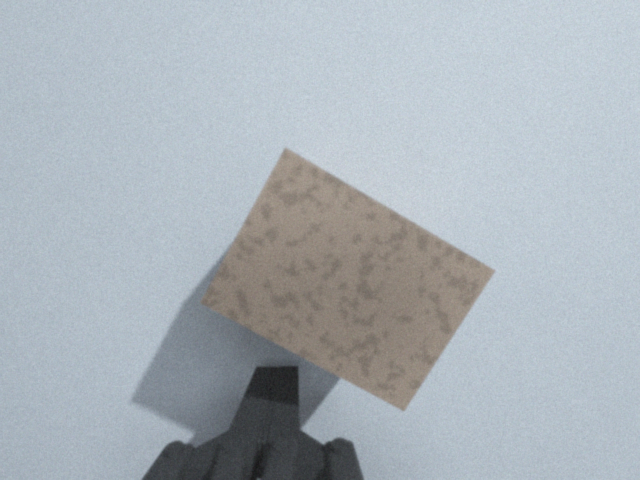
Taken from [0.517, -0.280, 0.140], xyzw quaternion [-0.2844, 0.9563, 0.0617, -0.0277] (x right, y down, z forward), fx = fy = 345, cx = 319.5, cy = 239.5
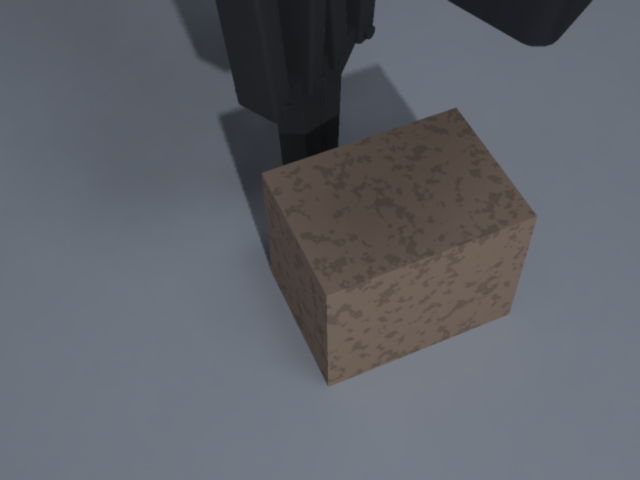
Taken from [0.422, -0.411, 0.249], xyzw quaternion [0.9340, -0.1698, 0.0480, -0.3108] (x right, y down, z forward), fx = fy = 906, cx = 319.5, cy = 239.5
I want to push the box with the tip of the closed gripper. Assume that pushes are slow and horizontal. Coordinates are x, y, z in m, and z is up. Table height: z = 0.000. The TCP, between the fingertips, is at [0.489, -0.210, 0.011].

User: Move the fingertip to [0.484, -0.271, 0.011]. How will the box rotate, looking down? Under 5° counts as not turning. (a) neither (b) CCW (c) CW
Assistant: b

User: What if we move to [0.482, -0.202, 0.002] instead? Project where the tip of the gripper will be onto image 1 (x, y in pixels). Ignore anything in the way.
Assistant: [282, 391]

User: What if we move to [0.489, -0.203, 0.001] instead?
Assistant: [271, 381]

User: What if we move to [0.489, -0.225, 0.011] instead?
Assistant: [296, 350]

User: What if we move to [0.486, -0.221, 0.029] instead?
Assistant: [295, 387]
